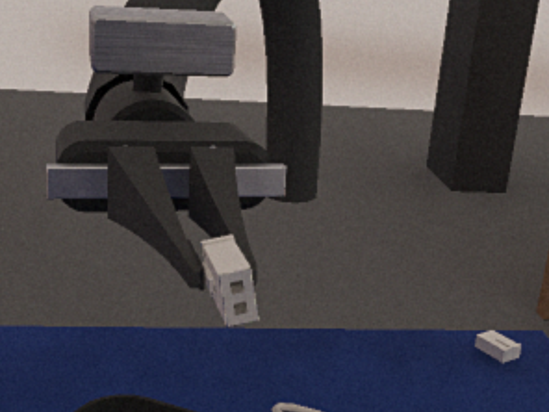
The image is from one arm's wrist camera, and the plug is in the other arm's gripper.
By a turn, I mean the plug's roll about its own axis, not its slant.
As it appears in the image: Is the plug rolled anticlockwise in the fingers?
yes
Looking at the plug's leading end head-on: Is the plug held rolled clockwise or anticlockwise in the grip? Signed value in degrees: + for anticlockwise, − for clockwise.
11
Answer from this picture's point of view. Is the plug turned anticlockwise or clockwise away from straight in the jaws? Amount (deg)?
11° anticlockwise
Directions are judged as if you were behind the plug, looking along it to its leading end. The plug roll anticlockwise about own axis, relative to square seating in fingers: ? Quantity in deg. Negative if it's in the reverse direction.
-11
